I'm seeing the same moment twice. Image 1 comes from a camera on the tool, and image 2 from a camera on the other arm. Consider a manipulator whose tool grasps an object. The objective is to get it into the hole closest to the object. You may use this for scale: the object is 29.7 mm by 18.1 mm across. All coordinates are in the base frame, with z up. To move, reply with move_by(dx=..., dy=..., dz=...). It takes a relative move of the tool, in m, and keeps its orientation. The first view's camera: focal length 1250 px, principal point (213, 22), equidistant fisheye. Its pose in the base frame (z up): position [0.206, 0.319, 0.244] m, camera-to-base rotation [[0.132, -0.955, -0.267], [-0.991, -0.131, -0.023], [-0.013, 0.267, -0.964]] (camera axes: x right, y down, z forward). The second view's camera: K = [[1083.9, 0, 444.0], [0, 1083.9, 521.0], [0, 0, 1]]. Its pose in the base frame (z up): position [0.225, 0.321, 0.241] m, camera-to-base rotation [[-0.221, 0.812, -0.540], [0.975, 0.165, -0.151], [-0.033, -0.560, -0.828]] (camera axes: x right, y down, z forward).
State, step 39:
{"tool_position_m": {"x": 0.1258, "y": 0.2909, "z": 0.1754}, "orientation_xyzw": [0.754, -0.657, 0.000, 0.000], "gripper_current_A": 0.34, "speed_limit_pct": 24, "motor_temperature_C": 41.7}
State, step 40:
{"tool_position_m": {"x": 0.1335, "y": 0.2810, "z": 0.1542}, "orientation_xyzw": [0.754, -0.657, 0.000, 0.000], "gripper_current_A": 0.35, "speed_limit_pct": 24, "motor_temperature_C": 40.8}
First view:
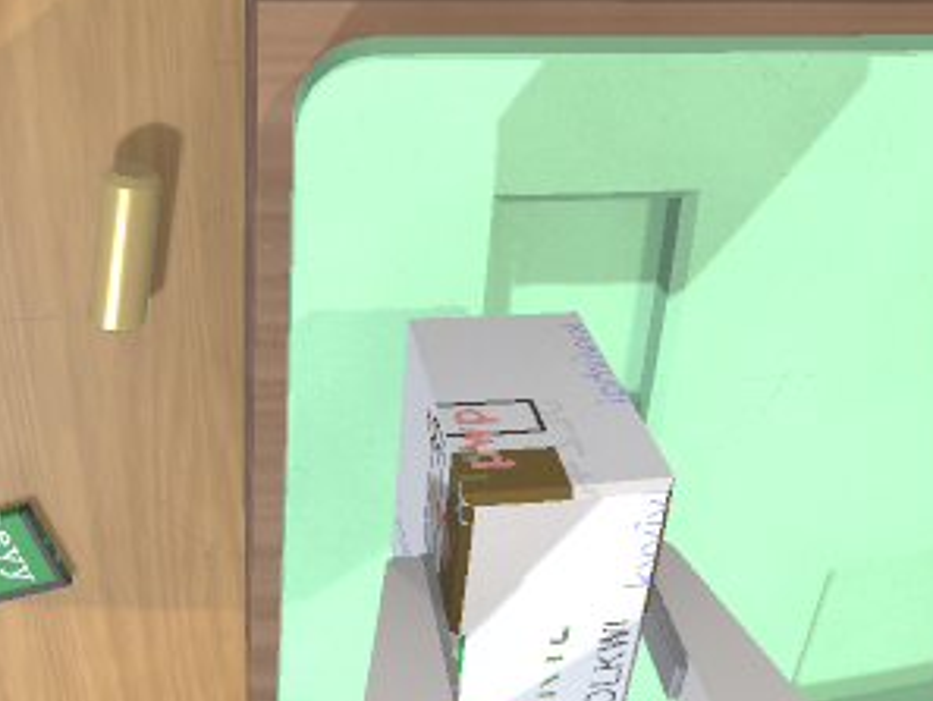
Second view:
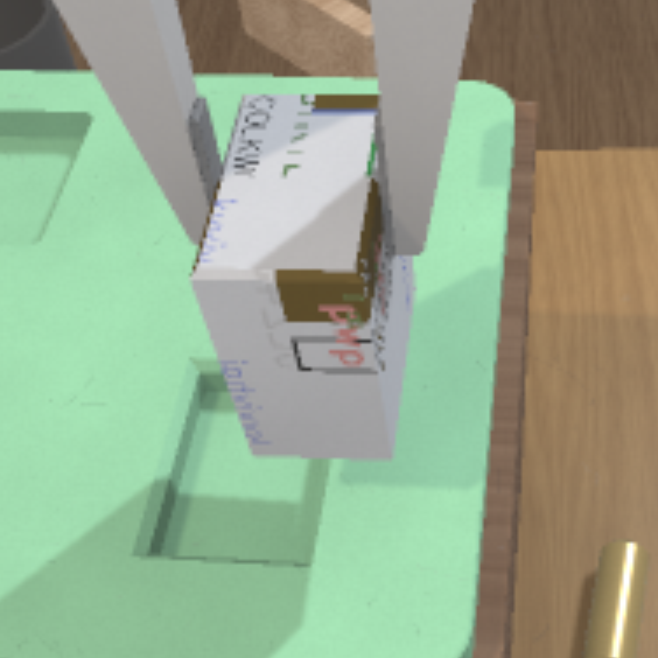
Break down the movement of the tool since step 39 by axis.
{"x": 0.0077, "y": -0.0099, "z": -0.0212}
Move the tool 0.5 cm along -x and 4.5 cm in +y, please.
move_by(dx=-0.0050, dy=0.0450, dz=0.0000)
